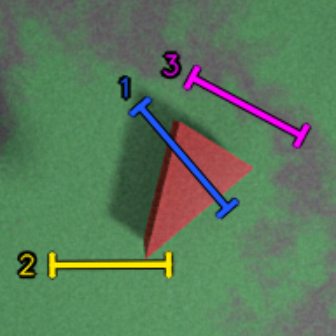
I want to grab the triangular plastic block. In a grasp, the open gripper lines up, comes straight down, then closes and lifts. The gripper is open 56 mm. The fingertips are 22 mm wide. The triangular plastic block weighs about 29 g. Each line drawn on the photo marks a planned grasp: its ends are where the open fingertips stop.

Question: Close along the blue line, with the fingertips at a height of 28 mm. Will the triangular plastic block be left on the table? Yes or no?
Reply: No
